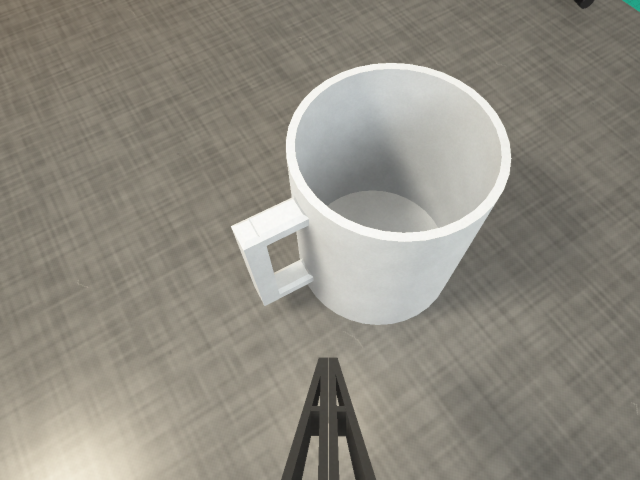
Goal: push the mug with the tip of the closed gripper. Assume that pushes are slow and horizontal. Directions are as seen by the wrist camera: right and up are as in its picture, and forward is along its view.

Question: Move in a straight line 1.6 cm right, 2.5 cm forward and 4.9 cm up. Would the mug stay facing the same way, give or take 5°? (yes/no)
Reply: yes
